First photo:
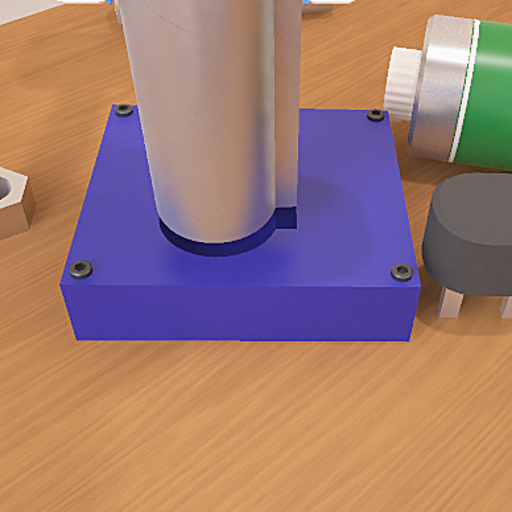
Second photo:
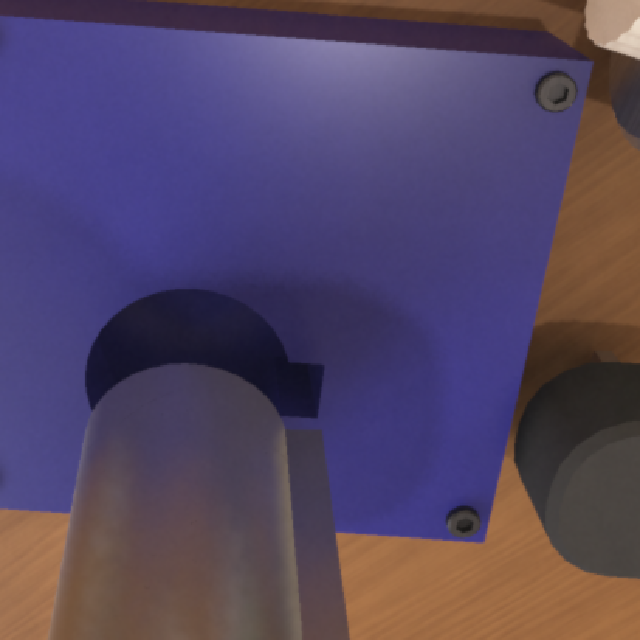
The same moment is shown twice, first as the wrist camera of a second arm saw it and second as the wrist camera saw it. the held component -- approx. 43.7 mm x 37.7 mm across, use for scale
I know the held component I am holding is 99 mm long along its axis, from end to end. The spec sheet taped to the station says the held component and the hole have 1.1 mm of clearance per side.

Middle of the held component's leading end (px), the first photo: [217, 201]
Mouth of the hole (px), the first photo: [219, 216]
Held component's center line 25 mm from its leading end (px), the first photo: [211, 138]
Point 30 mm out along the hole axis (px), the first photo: [213, 139]
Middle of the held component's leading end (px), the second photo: [185, 444]
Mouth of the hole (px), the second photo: [187, 382]
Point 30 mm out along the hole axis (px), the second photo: [185, 471]
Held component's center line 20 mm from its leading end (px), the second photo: [182, 518]
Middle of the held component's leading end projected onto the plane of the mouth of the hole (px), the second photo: [186, 412]
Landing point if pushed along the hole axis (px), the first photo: [218, 229]

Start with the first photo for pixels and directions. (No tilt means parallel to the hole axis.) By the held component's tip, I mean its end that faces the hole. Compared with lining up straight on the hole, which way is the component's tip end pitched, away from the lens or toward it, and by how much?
Away from the lens, 5°

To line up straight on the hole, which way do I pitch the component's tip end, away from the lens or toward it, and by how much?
Toward the lens, 5°

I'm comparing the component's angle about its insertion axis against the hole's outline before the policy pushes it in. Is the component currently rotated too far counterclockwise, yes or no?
Yes.

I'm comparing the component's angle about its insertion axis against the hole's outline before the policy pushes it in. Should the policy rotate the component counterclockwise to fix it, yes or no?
No.

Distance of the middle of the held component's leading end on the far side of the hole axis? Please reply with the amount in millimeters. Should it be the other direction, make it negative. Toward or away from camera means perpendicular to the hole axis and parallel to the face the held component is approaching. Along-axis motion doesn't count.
-6.7

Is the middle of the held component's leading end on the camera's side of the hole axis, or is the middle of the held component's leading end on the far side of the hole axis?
Camera's side

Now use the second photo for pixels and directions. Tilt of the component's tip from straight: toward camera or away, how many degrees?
Toward, 5°

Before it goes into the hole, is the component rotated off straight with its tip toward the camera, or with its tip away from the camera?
It's rotated with its tip toward the camera.
